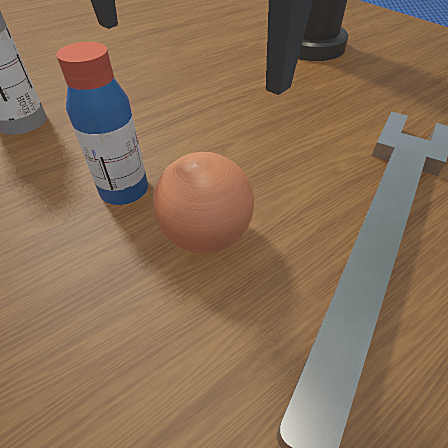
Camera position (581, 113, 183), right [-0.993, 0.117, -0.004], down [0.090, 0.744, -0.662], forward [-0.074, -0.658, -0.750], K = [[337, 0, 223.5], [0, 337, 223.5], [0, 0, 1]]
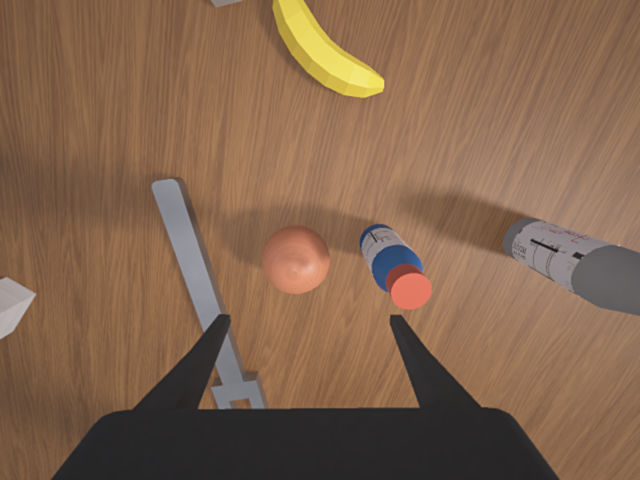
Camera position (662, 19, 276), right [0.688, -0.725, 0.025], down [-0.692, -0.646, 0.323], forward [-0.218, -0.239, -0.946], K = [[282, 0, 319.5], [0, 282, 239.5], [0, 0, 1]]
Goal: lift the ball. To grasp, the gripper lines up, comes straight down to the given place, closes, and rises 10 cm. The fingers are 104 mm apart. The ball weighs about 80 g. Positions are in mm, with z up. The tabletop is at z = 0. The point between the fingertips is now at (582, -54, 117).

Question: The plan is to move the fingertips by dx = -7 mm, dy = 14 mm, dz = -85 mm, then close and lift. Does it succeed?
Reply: Yes

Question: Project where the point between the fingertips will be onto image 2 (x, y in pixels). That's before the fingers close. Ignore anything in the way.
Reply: (295, 260)
